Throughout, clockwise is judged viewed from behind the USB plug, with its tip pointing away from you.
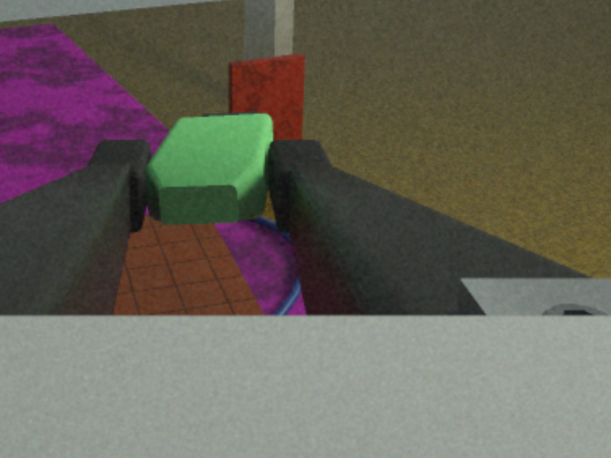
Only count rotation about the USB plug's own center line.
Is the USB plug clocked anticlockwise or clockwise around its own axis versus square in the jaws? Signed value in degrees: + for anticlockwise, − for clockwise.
5.1

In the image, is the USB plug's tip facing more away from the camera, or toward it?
Away

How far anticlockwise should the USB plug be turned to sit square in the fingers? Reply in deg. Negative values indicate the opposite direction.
-5.1
